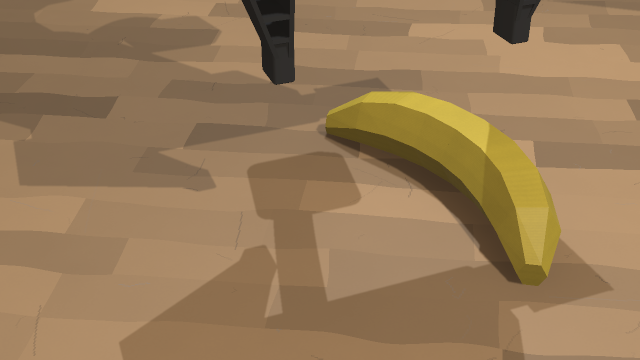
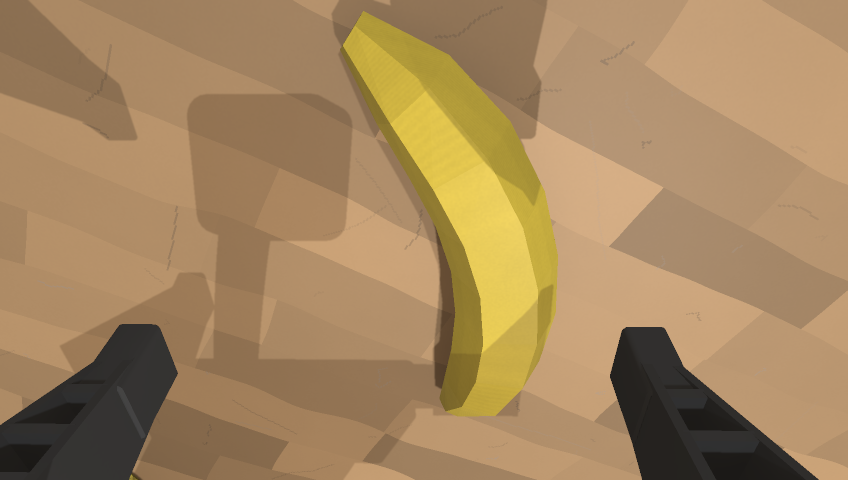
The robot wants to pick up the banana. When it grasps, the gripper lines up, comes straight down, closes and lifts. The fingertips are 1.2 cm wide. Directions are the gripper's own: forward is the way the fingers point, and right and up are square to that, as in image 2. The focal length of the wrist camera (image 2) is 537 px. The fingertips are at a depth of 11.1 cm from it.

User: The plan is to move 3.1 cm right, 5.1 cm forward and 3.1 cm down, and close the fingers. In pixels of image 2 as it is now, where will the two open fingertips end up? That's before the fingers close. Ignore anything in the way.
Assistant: (359, 303) and (652, 304)

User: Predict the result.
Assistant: It's held firmly, and lifts cleanly.

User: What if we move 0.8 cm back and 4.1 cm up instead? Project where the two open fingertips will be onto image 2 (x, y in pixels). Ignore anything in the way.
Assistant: (74, 197) and (680, 196)

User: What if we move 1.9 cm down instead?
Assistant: (193, 409) and (599, 412)

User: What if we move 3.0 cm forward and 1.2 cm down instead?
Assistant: (228, 299) and (575, 300)

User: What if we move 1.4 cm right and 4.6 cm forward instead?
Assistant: (288, 228) and (621, 229)

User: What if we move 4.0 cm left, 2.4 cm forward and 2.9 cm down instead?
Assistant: (93, 358) and (424, 361)
